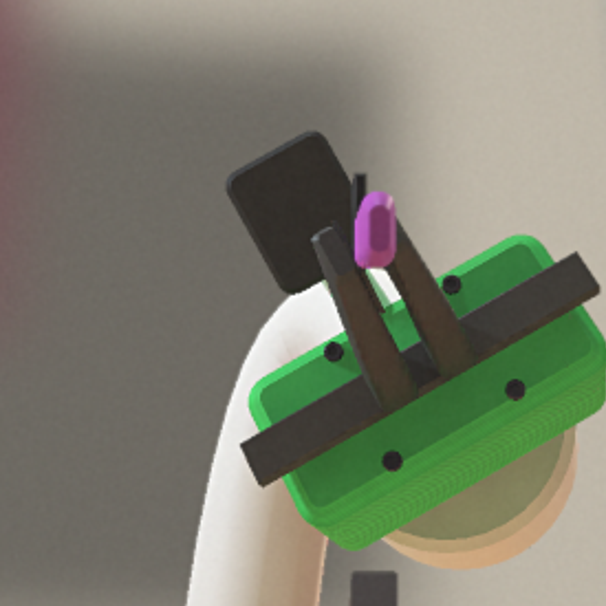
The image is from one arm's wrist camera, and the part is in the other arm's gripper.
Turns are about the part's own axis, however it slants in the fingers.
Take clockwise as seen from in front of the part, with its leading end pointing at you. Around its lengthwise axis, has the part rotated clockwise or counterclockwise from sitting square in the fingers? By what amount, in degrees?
clockwise, 30°
